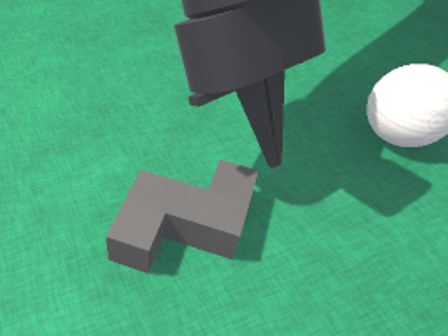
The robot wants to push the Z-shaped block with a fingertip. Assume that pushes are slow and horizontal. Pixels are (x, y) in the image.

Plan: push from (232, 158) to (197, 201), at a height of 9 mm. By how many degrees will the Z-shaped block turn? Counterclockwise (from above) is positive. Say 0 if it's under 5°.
0

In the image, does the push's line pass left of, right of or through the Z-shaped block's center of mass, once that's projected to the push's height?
Through it

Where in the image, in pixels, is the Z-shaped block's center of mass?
(185, 214)

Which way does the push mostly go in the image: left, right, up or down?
down
